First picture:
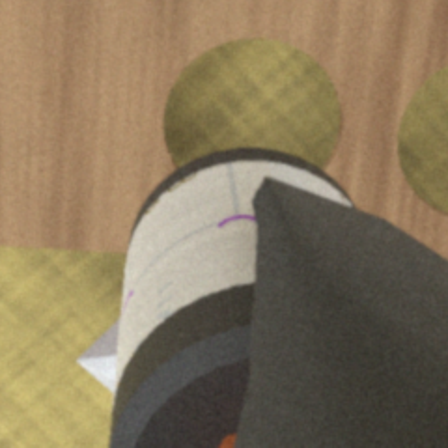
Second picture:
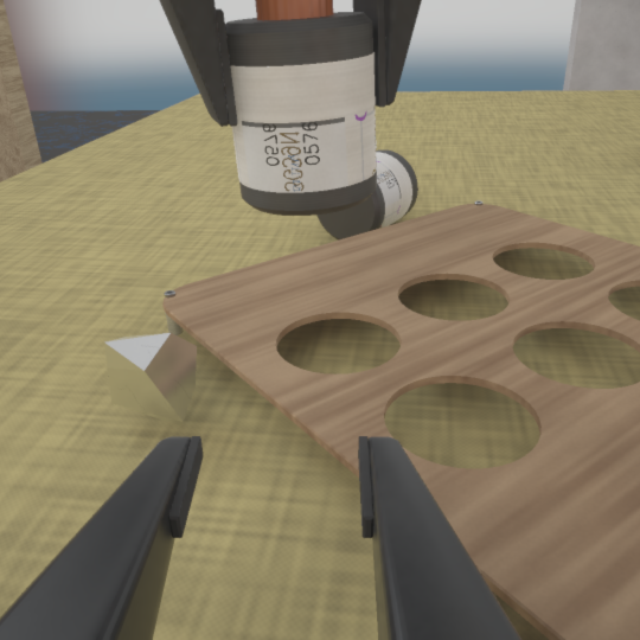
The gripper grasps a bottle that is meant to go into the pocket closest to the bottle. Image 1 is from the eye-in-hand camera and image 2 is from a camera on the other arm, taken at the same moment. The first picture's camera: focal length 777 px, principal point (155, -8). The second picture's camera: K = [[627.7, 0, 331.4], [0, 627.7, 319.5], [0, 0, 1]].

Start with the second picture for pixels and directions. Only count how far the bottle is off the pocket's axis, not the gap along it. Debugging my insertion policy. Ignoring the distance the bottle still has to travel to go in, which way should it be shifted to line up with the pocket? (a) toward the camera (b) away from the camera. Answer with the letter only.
a
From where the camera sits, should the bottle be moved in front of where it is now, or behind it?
in front
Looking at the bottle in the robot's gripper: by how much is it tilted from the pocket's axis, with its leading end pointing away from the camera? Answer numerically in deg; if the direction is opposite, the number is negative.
1
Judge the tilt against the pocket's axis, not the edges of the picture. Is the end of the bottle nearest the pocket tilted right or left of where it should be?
right
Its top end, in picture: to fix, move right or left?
right
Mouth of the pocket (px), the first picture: (252, 124)
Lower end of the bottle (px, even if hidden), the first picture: (246, 251)
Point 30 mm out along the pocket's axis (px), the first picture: (273, 188)
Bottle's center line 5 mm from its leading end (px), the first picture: (249, 269)
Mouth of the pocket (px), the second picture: (338, 340)
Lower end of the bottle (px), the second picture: (309, 196)
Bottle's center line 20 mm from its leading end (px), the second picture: (303, 120)
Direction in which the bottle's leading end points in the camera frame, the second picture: [0.06, 0.88, 0.47]
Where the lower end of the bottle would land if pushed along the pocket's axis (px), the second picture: (315, 337)
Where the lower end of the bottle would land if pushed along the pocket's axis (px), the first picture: (223, 141)
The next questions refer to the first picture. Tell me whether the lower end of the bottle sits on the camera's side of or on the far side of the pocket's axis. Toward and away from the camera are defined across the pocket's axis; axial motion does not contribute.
Far side
